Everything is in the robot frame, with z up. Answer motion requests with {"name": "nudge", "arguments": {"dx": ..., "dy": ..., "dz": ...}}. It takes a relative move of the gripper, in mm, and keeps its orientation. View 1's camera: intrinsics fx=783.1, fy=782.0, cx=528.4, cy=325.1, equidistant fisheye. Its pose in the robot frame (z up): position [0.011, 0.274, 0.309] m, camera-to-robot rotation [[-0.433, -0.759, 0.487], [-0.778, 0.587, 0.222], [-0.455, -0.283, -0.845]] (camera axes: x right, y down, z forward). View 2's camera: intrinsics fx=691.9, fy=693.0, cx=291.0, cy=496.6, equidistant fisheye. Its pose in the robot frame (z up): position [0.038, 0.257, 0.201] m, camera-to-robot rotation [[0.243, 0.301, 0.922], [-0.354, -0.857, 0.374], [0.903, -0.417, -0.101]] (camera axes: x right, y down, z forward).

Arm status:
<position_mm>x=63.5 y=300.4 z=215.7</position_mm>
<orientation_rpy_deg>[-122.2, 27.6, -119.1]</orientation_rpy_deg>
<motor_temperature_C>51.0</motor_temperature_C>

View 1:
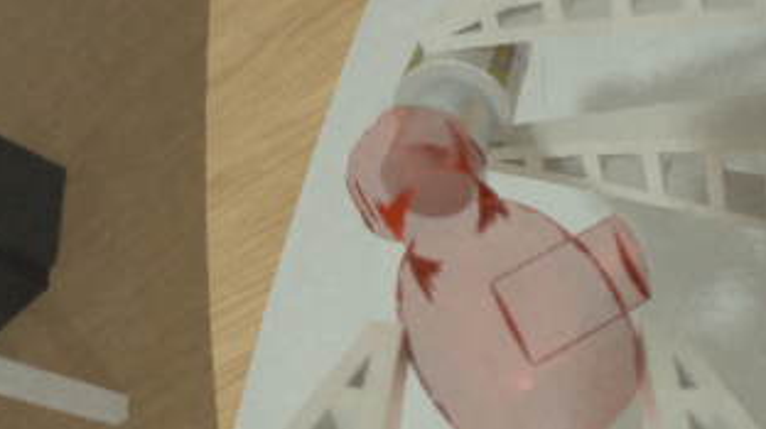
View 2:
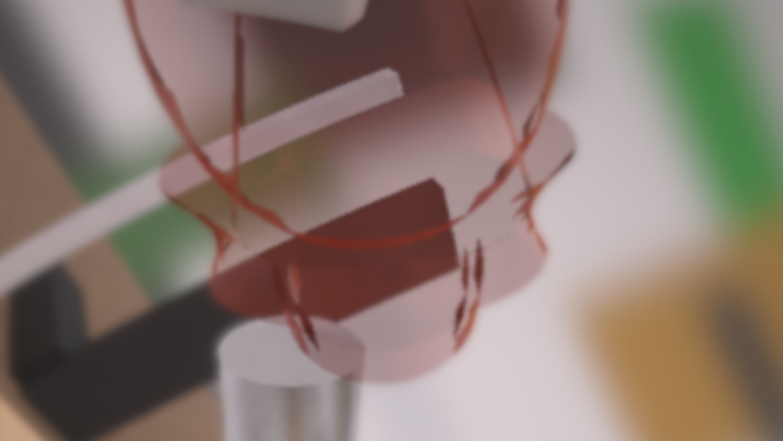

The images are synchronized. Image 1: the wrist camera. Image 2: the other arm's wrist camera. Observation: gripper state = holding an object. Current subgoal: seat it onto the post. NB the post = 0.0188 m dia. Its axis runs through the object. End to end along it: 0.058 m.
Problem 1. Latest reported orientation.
[-122.2, 27.6, -119.1]

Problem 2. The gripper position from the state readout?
x=63.5 y=300.4 z=215.7

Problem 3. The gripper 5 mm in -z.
{"name": "nudge", "arguments": {"dx": 0.0, "dy": 0.0, "dz": -5.0}}
